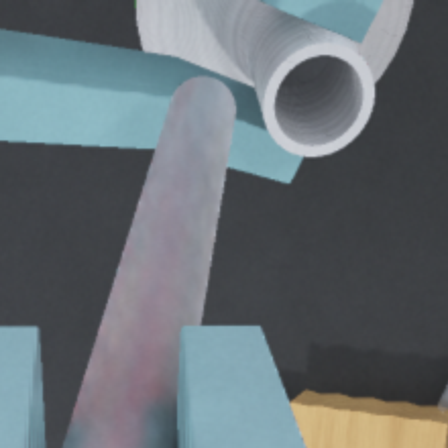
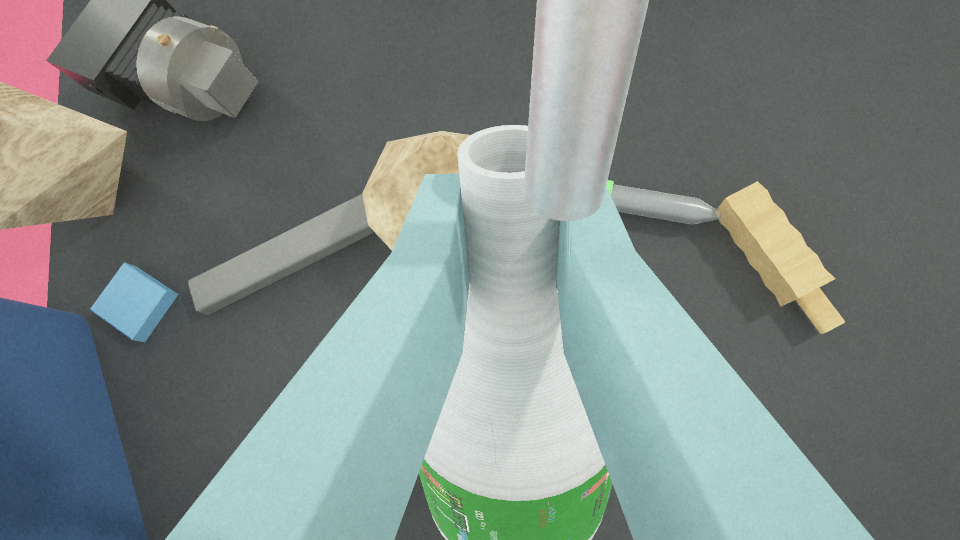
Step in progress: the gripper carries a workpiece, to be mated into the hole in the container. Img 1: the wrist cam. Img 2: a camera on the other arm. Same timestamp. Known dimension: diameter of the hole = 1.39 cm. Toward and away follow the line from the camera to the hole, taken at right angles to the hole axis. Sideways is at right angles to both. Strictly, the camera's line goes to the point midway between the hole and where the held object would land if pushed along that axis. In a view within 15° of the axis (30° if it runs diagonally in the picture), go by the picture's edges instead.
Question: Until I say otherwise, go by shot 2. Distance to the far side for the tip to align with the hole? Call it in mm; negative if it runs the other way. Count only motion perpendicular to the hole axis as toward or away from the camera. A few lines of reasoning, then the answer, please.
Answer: Shot 2: tip at (563, 193), hole at (510, 149)
Shot 1: tip at (202, 111), hole at (318, 101)
Let g be the gap along the axis, d the offset away from shot 2's camera, and s the offset to the right in shot 2
s ≈ 7.7 mm
In shot 2 it looks -5.8 mm out along the axis: 0.87 g + 0.49 d - 0.03 s = -5.8
In shot 1 it looks -16.2 mm across the axis (right is positive): 0.6 d - 0.8 s = -16.2
Solving: g = 3.0 mm, d = -16.7 mm
=> +16.7
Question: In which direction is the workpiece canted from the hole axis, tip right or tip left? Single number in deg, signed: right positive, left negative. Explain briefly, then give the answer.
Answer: Tip at (563, 193)
20 mm back along its center line: (585, 45)
If it were straight, that would be at (573, 35)
The difference has a component of 10.3 px right
At about 9.74 px/mm, that's 10.3 / 9.74 = 1.1 mm
Its tail end leans asin(1.1 / 20) = 3° that way, so its tip points left
=> -3
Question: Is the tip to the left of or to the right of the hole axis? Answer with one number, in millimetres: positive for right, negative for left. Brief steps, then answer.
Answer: Tip at (563, 193), hole at (510, 149)
Gap along the axis ≈ 3.0 mm
Pushed straight in, it lands at (561, 211)
Its miss has a component of 52.1 px right
Scale that way ≈ 6.73 px/mm
Offset = 52.1 / 6.73 = 7.7 mm
=> +7.7
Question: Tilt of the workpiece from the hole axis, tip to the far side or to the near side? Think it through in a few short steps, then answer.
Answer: If it were straight, the workpiece would be seen about 56° from end-on
It's seen about 49° from end-on
Its tail end leans 56 - 49 = 7° to the near side, so its tip points to the far side
=> Far side
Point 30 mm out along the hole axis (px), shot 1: (350, 176)
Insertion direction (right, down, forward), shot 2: [0.05, 0.74, 0.67]
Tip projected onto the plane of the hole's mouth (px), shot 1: (201, 105)
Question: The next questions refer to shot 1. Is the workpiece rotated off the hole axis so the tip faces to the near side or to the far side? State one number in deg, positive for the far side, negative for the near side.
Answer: +3
